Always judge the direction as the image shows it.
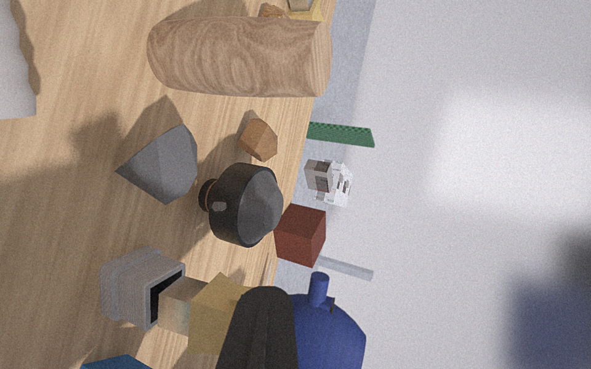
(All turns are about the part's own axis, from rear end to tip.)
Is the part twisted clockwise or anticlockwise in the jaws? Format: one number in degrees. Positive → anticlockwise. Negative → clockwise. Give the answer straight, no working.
-17
